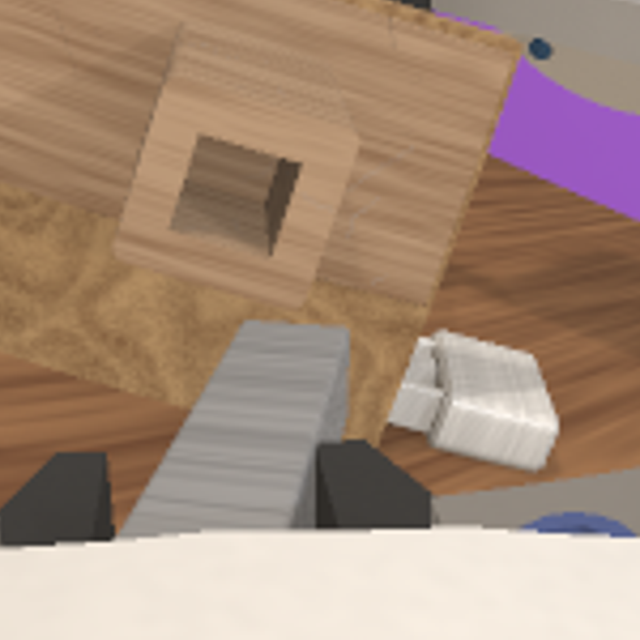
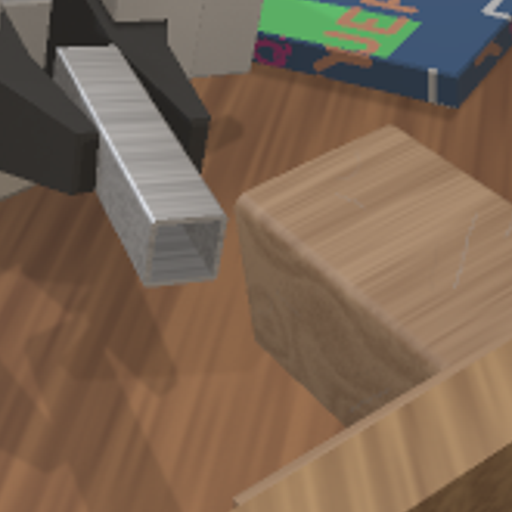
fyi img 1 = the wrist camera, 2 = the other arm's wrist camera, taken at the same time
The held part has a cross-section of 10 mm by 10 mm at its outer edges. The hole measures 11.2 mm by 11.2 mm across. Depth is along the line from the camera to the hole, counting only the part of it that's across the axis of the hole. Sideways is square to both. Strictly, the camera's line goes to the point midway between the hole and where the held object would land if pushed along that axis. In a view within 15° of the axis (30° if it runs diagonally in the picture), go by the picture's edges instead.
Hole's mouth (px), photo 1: (235, 197)
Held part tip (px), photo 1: (293, 373)
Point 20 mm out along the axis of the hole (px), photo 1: (236, 264)
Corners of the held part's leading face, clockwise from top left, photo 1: (240, 319), (350, 327), (346, 425), (239, 417)
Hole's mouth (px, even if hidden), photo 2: (324, 236)
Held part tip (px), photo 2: (185, 251)
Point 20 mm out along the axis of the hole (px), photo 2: (228, 159)
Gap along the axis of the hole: 19 mm
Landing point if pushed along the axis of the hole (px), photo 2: (270, 331)
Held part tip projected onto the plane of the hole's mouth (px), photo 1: (284, 297)

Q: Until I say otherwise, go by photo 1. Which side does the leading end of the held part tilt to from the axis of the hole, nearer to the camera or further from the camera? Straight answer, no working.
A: Further

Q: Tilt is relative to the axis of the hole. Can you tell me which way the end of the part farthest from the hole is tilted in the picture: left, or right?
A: Left

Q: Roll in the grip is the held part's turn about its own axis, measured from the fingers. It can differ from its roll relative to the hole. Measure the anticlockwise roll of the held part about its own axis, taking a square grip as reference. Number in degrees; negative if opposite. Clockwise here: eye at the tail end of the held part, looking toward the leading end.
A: -4

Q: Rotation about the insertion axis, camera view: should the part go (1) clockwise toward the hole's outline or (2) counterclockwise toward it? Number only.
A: 1

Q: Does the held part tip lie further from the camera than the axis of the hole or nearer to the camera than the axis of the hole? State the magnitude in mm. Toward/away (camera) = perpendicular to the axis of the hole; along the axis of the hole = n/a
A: Further, 12 mm

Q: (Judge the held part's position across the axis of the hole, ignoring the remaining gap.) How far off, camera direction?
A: 12 mm too far from the camera.

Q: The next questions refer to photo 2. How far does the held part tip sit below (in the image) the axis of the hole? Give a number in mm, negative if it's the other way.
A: 12

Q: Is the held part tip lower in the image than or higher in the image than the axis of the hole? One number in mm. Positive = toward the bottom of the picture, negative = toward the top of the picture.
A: 12
